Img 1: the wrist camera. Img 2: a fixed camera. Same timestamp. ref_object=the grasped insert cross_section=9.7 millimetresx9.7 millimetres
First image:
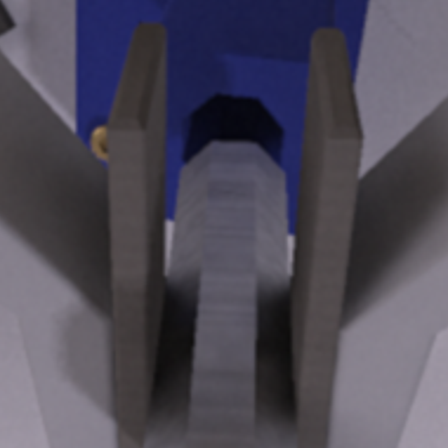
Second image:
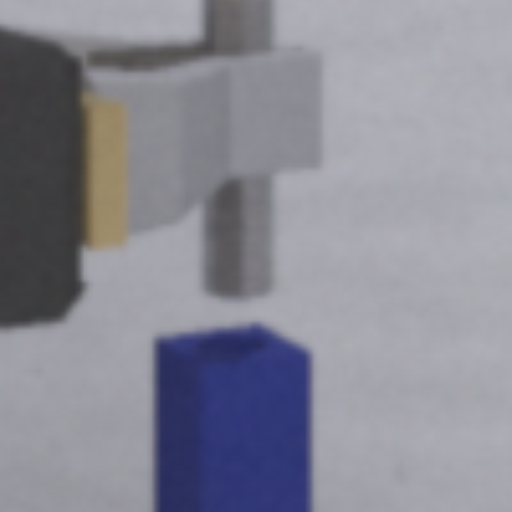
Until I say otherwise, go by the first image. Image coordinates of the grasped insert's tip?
(232, 189)
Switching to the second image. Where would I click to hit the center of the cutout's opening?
(232, 344)
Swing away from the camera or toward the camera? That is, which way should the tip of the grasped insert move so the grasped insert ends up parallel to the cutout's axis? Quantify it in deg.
4° away
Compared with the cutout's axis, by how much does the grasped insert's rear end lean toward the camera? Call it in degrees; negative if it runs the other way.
-4
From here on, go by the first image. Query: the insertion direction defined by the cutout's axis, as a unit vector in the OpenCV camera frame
[0.10, -0.62, 0.78]
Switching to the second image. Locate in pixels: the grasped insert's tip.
(238, 292)
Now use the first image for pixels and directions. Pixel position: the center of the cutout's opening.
(232, 145)
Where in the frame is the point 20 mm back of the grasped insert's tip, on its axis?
(227, 303)
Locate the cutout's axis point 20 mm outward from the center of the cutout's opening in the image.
(215, 237)
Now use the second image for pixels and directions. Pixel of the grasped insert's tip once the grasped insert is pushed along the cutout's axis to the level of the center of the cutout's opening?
(238, 342)
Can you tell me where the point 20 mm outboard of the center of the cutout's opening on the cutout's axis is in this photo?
(232, 212)
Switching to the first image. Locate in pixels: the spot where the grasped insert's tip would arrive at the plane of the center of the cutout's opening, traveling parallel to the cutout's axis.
(237, 158)
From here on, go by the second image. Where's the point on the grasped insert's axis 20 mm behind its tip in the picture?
(238, 158)
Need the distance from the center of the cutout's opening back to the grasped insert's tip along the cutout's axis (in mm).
8
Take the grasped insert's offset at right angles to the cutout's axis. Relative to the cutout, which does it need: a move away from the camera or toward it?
toward
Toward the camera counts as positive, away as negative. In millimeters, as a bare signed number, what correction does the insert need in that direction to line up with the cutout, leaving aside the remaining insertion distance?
1
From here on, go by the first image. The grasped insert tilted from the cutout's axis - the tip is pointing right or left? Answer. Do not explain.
Left
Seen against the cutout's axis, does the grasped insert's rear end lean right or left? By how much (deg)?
3° right
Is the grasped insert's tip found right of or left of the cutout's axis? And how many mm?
1 mm right
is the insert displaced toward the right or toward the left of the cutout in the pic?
toward the right
